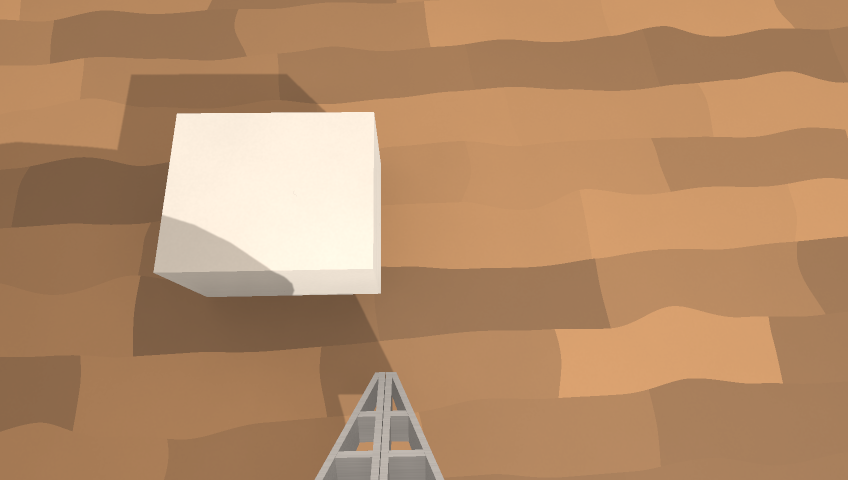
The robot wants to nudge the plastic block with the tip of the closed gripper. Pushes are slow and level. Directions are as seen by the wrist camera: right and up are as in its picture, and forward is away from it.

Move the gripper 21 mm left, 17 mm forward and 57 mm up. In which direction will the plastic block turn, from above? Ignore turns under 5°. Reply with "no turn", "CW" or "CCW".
CCW
